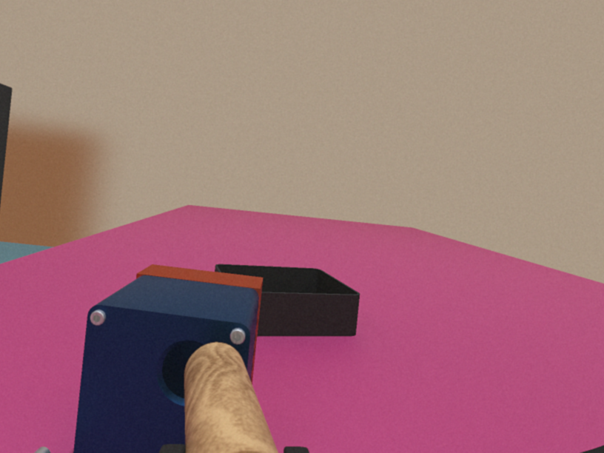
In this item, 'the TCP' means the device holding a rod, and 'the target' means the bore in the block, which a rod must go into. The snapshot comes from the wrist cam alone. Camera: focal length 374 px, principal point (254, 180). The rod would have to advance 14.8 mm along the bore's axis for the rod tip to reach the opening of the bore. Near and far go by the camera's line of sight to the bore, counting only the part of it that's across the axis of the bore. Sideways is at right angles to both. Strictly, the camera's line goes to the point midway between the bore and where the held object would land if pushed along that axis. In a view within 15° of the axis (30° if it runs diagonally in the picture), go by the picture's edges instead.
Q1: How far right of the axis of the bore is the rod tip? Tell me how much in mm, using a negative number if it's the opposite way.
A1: 10.1
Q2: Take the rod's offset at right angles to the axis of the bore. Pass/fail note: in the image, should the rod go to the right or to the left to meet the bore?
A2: To the left
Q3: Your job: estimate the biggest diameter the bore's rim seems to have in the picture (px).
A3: 58 px
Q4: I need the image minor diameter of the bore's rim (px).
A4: 55 px
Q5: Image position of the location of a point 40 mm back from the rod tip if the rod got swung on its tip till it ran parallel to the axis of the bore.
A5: (189, 441)
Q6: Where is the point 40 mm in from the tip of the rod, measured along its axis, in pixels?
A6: (226, 434)
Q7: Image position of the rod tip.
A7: (214, 373)
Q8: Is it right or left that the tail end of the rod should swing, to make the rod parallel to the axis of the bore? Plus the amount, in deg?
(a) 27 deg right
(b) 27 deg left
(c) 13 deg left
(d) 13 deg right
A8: c
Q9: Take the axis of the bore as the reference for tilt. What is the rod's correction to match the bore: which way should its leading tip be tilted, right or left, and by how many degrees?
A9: Right, 13 degrees
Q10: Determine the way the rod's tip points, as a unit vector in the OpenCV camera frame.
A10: [-0.19, 0.05, 0.98]
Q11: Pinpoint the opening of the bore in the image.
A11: (188, 373)
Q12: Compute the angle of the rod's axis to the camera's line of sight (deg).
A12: 24 deg
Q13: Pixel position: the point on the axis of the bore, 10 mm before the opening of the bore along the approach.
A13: (182, 385)
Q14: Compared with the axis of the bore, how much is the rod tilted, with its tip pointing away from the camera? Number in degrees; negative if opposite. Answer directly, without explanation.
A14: 9
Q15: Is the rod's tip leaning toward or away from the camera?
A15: It's leaning away from the camera.
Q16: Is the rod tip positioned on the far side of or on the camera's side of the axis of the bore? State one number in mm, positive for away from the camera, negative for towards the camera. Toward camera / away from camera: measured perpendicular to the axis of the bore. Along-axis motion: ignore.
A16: -13.2
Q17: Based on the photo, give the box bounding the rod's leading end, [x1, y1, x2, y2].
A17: [184, 342, 244, 404]
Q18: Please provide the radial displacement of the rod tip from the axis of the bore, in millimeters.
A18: 16.6 mm
